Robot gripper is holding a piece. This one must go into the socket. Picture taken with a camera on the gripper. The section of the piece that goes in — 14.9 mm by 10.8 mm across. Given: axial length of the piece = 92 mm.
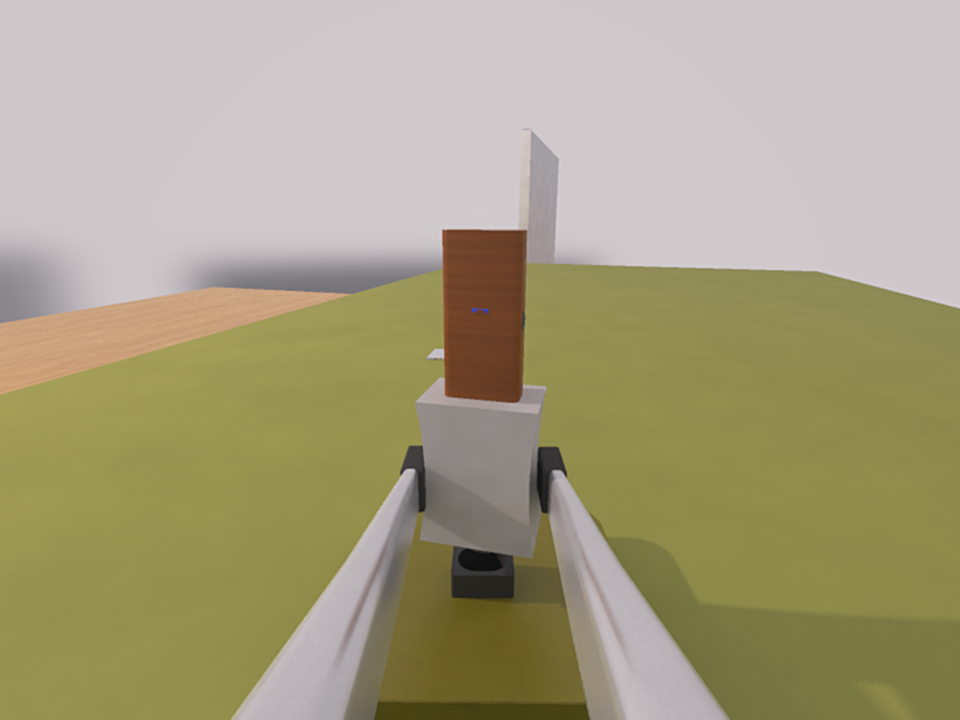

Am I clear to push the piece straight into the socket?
Not yet. Twist the piece 13 degrees counterclockwise, as seen from its rear end. Then push it straight in.
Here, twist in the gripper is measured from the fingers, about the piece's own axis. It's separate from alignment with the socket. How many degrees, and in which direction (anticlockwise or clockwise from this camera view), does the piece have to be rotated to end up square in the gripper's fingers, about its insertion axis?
13°, anticlockwise
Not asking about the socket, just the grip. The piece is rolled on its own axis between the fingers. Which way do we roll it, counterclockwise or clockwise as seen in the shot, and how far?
Counterclockwise, 13°
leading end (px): (482, 546)
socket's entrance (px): (482, 558)
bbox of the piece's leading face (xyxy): [471, 540, 494, 553]
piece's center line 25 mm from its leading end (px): (483, 472)
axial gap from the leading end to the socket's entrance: 4.2 mm
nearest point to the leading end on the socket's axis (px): (482, 546)
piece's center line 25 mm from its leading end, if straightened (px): (483, 472)
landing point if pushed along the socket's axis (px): (482, 558)
